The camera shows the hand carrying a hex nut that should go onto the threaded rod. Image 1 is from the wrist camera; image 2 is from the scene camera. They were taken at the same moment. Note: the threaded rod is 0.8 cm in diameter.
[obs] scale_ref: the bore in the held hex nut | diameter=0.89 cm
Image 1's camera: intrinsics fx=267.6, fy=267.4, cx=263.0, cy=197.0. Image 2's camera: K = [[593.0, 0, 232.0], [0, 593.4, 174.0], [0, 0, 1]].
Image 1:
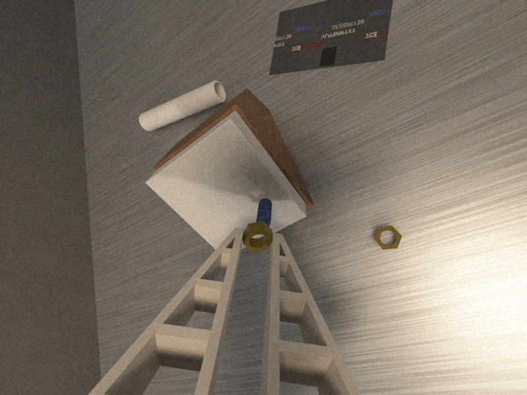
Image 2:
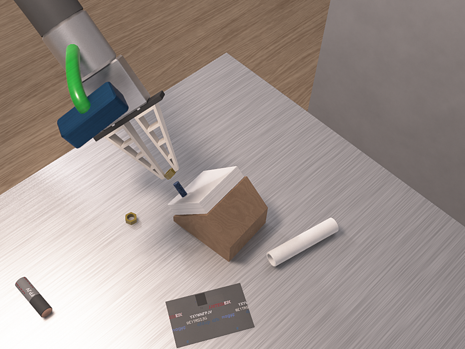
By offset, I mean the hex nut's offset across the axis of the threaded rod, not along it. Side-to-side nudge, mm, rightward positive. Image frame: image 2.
-2.0 mm
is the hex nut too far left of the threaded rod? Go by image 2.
no
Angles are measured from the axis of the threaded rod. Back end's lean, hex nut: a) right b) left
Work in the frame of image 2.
b
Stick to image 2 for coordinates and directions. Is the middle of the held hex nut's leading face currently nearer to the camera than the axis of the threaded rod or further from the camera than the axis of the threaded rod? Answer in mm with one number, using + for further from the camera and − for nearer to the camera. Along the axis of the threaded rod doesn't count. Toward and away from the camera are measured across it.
-2.7
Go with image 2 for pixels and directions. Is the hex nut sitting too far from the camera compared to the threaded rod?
No
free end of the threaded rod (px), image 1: (263, 223)
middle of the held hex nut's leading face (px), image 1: (256, 231)
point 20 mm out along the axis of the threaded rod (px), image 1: (260, 249)
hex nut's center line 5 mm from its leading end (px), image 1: (258, 238)
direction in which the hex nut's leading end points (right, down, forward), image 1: [-0.15, -0.57, 0.81]
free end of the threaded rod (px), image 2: (175, 182)
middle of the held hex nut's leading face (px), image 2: (172, 175)
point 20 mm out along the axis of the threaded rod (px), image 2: (165, 169)
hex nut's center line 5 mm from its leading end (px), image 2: (169, 172)
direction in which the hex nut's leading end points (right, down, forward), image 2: [0.71, 0.67, 0.23]
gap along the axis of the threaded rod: 10.0 mm
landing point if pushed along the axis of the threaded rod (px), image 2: (177, 182)
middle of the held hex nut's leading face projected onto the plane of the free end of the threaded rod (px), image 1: (258, 219)
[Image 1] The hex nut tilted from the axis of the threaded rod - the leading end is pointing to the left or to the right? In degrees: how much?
left, 13°
